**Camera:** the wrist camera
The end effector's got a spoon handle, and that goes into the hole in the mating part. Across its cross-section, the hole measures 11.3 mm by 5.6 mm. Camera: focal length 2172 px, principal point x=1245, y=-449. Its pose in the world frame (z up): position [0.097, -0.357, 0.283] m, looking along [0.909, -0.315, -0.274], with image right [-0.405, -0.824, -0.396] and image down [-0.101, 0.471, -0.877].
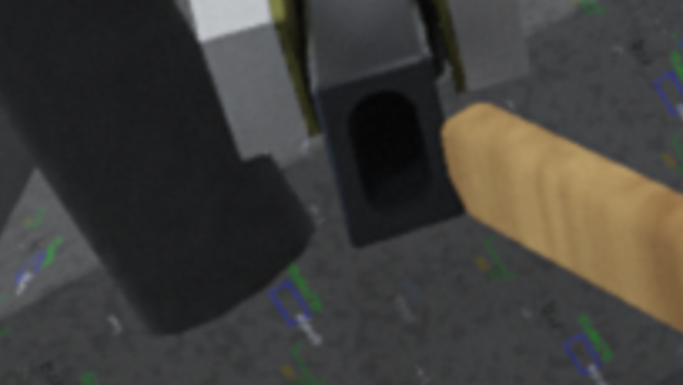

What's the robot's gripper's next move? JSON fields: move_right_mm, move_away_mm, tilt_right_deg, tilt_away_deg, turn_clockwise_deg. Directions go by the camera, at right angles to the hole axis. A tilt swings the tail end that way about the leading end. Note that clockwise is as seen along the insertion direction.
{"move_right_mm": -5.4, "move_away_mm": -0.4, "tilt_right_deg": -22, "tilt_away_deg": 0, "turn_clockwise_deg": -2}

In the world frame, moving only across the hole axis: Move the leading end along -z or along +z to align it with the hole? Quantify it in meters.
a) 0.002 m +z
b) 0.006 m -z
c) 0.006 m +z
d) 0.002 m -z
a

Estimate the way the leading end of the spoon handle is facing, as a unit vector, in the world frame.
[0.92, 0.36, 0.15]

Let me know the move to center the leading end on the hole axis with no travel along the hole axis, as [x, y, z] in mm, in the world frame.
[-0.1, 5.0, 2.0]

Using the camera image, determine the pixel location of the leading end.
x=460, y=149

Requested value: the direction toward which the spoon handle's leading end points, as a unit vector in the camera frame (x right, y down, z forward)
[-0.73, -0.06, 0.69]

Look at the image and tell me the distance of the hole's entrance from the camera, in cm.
20.3 cm

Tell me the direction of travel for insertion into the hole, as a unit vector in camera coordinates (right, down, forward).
[-0.42, -0.13, 0.90]

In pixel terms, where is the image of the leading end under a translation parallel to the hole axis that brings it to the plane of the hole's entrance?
x=458, y=138
